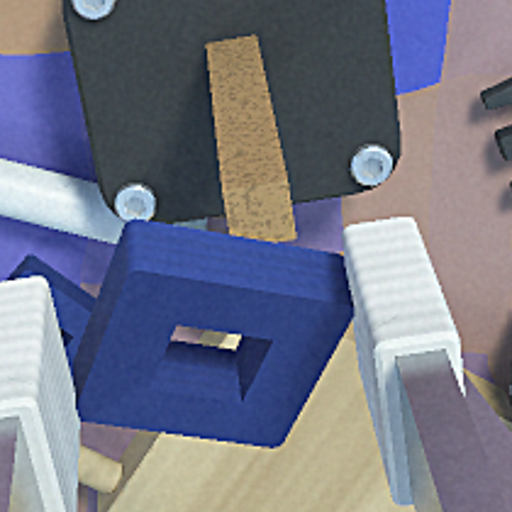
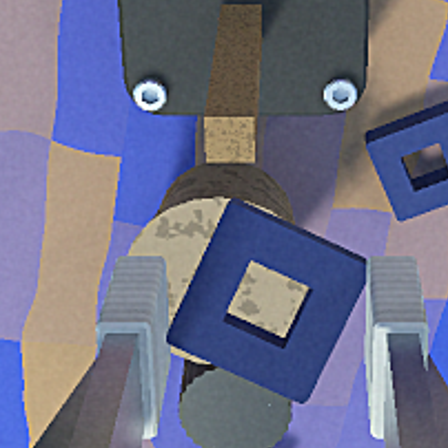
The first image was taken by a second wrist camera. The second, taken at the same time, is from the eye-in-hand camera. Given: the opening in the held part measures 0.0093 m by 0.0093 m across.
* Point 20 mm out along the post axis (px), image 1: (272, 291)
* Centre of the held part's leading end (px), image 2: (268, 295)
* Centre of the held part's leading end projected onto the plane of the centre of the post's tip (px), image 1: (194, 165)
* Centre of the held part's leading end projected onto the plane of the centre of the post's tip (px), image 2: (272, 183)
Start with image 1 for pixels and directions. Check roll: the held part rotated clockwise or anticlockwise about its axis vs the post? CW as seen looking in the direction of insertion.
Clockwise
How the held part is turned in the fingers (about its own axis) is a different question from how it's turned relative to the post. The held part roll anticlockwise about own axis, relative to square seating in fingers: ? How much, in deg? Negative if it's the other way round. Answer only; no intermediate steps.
-25
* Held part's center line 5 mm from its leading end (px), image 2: (267, 302)
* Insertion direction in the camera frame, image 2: [-0.01, -0.51, 0.86]
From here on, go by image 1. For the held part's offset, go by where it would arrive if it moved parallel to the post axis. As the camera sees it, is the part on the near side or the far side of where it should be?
the near side
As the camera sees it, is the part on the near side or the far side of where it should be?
the near side
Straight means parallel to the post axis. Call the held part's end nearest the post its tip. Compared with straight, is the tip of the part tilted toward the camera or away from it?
The tip is tilted 19° toward the camera.
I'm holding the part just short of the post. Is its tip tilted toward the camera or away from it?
Toward the camera.
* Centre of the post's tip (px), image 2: (229, 139)
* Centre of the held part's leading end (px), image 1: (204, 311)
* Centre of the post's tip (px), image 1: (259, 215)
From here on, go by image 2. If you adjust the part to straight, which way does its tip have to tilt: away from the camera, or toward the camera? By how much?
Toward the camera, 19 degrees
